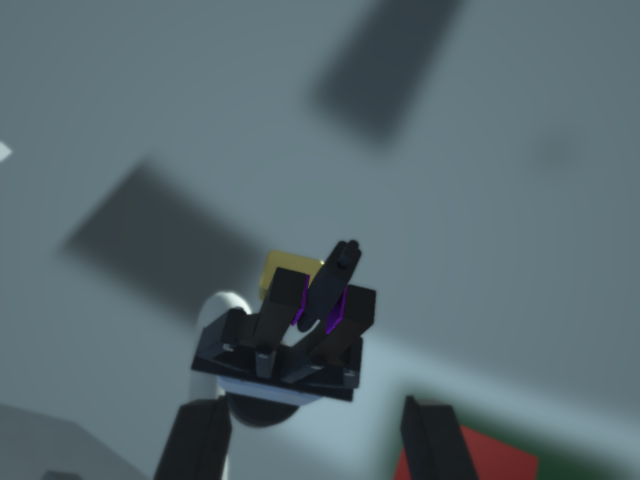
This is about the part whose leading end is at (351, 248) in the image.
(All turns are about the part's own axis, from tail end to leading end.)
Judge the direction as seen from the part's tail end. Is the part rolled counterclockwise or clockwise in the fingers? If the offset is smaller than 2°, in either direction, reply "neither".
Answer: Counterclockwise
